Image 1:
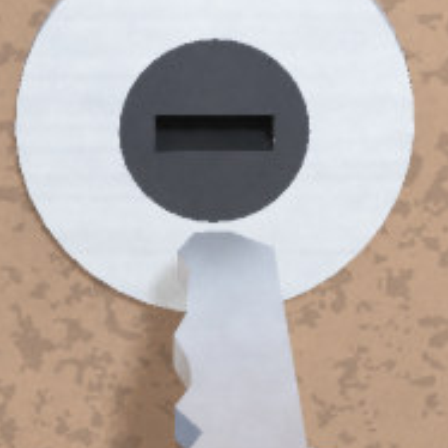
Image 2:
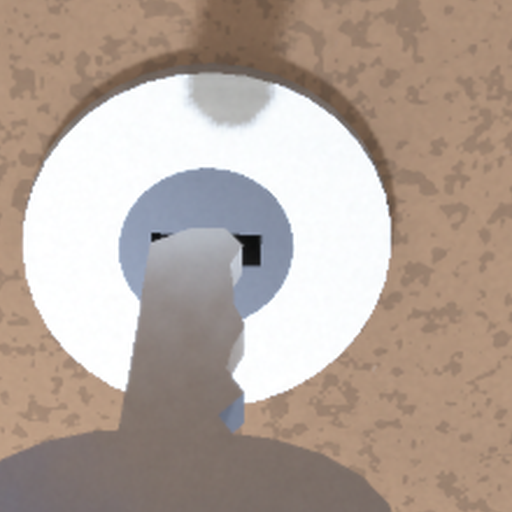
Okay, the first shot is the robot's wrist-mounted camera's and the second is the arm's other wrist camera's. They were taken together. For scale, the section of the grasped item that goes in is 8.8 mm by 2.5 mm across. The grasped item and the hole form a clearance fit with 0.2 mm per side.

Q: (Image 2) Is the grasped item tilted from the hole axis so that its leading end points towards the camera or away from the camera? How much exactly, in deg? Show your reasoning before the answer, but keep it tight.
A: Leading end at (208, 242)
30 mm back along its center line: (185, 437)
If it were straight, that would be at (209, 443)
The difference has a component of 6.1 px towards the camera
At about 12.75 px/mm, that's 6.1 / 12.75 = 0.5 mm
Its tail end leans asin(0.5 / 30) = 1° that way, so its leading end points away from the camera
=> 1° away
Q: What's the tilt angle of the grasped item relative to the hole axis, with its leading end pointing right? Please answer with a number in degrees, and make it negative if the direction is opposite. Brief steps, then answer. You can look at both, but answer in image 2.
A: Leading end at (208, 242)
30 mm back along its center line: (185, 437)
If it were straight, that would be at (209, 443)
The difference has a component of 23.6 px left
At about 14.97 px/mm, that's 23.6 / 14.97 = 1.6 mm
Its tail end leans asin(1.6 / 30) = 3° that way, so its leading end points right
=> 3
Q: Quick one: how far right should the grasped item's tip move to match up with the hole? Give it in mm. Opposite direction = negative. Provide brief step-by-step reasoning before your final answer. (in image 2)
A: Leading end at (208, 242), hole at (205, 249)
Gap along the axis ≈ 9.2 mm
Pushed straight in, it lands at (208, 192)
Its miss has a component of 2.7 px right
Scale that way ≈ 12.02 px/mm
Offset = 2.7 / 12.02 = 0.2 mm
=> -0.2
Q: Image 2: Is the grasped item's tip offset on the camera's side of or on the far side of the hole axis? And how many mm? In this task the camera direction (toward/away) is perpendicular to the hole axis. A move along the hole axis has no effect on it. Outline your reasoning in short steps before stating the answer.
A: Image 2: leading end at (208, 242), hole at (205, 249)
Image 1: leading end at (212, 246), hole at (214, 133)
Let g be the gap along the axis, d the offset away from image 2's camera, and s the offset to the right in image 2
s ≈ 0.2 mm
In image 2 it looks -0.5 mm out along the axis: 0.44 g + 0.9 d = -0.5
In image 1 it looks 8.3 mm out along the axis: 0.38 g - 0.93 d + 0.03 s = 8.3
Solving: g = 9.3 mm, d = -5.1 mm
=> 5.1 mm to the camera's side
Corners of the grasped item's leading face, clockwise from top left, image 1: (195, 232), (230, 231), (229, 261), (195, 262)
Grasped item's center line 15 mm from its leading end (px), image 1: (223, 342)
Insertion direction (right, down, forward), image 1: [0.04, -0.61, 0.79]
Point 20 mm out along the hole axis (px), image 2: (205, 368)
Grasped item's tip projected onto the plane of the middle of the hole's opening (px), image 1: (212, 196)
